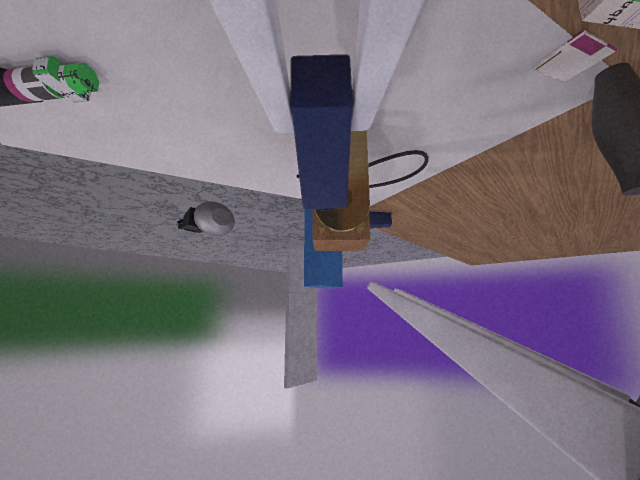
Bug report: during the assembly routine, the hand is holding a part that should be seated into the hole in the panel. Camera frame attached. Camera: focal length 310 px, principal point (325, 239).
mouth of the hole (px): (339, 197)
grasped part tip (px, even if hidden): (324, 198)
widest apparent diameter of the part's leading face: 24 px
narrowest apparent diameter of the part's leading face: 22 px
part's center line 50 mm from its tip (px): (323, 159)
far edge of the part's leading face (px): (325, 187)
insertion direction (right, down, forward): [0.01, 0.23, 0.97]
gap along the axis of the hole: 18 mm
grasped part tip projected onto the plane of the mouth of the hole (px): (324, 208)
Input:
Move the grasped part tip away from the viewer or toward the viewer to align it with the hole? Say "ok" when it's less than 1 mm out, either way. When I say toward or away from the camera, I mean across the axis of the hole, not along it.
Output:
away
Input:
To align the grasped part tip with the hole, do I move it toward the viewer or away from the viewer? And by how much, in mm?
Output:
away, 8 mm
